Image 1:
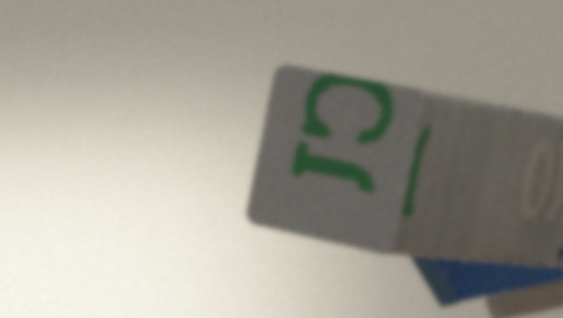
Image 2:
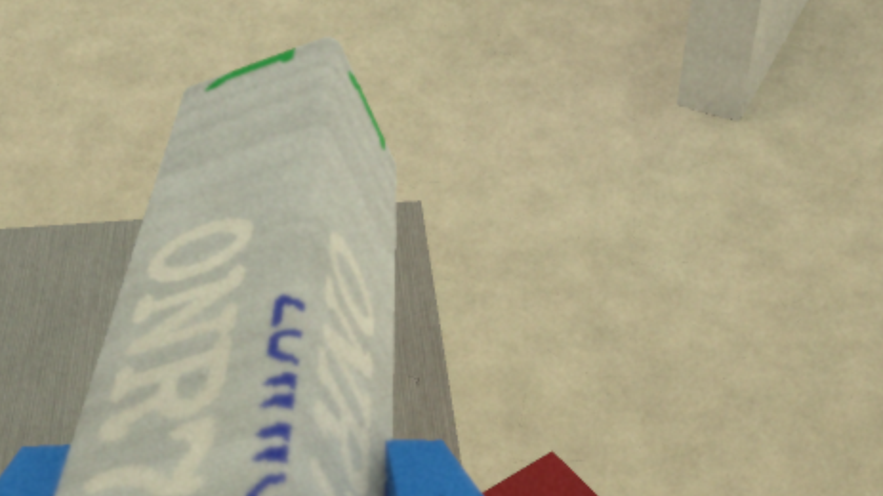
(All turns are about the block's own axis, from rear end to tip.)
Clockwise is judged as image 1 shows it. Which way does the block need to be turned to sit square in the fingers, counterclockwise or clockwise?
Counterclockwise
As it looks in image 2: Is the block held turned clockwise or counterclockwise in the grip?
Counterclockwise
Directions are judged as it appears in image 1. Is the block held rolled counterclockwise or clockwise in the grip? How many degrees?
Clockwise, 25.3°
